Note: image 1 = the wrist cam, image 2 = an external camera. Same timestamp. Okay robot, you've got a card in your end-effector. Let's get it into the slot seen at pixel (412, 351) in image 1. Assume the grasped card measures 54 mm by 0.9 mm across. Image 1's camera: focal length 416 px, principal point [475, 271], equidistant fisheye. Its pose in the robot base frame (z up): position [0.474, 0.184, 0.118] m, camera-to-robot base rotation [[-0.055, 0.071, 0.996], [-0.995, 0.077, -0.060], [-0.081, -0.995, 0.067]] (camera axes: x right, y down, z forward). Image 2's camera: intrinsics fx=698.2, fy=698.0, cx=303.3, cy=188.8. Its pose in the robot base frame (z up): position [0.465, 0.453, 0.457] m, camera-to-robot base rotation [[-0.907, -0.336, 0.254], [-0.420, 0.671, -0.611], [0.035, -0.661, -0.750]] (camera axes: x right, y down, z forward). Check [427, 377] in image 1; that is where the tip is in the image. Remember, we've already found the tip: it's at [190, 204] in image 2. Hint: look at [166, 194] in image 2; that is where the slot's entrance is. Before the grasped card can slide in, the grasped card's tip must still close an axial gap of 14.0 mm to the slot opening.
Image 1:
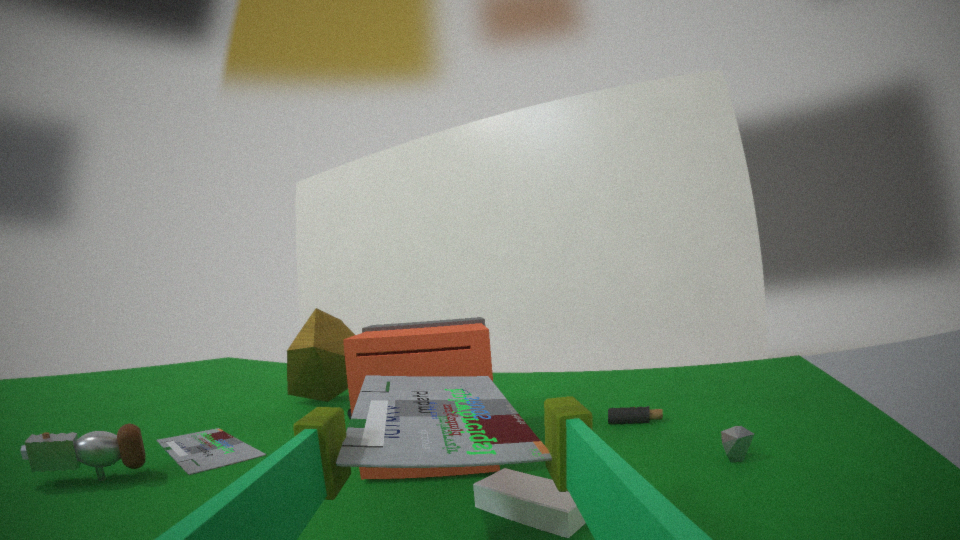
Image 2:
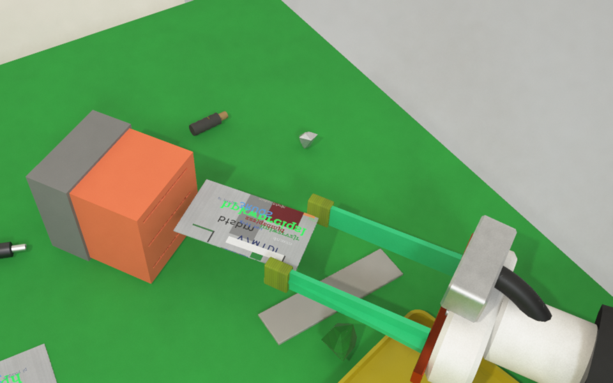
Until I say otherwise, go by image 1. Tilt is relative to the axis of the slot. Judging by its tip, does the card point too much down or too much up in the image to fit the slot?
up
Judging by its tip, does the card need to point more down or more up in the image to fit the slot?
down
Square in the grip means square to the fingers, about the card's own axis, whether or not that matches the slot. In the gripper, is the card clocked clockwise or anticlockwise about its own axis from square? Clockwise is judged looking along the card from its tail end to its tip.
clockwise
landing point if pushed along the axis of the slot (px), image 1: [429, 371]
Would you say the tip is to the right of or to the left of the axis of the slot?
right
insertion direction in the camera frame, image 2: [-0.91, -0.34, 0.25]
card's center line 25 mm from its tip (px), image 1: [431, 393]
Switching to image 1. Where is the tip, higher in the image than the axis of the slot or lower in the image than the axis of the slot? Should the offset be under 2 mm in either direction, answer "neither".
lower
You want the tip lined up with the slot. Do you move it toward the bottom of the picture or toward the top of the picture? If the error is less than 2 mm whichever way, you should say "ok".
up
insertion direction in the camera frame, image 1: [-0.05, 0.07, 1.00]
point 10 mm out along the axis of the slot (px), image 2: [178, 199]
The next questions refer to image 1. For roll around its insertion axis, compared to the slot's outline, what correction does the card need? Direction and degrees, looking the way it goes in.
Counterclockwise 6°
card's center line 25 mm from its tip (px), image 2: [223, 215]
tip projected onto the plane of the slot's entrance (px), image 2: [173, 197]
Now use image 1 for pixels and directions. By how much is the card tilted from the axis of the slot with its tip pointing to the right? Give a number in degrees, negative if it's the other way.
-7
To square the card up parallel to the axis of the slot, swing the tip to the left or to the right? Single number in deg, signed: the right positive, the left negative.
7
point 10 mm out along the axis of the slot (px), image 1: [410, 354]
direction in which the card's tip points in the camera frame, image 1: [-0.17, -0.01, 0.99]
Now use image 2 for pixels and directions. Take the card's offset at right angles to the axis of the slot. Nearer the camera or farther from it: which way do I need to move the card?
Nearer the camera.
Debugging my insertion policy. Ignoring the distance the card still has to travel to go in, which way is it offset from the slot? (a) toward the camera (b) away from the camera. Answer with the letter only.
b
